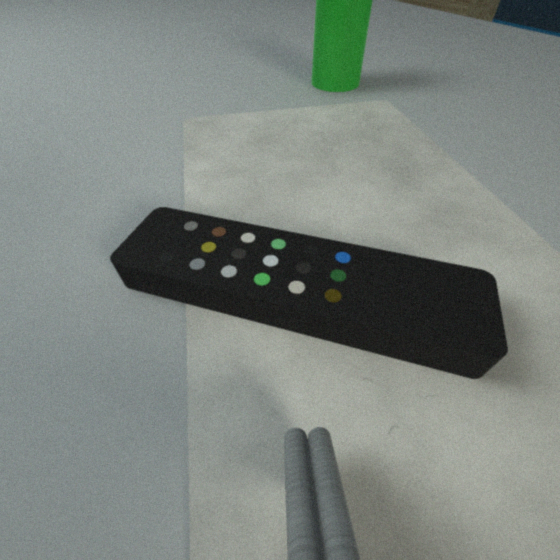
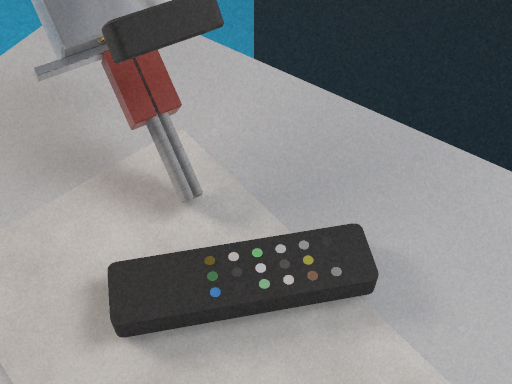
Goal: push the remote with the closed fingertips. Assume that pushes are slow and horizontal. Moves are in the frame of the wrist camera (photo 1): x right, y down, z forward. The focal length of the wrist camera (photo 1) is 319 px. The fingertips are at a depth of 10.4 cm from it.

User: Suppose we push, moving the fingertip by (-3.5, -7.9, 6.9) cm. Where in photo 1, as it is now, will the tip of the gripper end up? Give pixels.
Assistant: (231, 240)

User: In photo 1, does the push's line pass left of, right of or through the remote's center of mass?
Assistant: Left of it

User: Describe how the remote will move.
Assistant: It slides, and turns clockwise by about 25° (seen from above).

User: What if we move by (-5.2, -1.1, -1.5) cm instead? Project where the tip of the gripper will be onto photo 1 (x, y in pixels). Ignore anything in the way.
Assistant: (126, 445)
